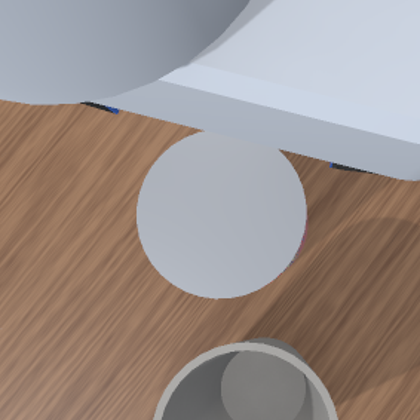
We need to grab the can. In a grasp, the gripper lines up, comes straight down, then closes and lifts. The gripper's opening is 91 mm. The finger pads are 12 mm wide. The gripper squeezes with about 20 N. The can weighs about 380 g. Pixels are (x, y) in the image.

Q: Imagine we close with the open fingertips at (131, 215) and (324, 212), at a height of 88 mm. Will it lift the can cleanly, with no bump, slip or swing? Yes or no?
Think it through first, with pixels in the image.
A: Way in: clear.
The fingers overlap it by 22 mm from their tips.
Width at the pads: 73 mm
Once gripped, the pads press on it head-on.
Weight: about 380 g
Center of mass: (237, 219), 0 mm horizontally from the middle of where it's gripped
The pads can hold that.
Answer: Yes
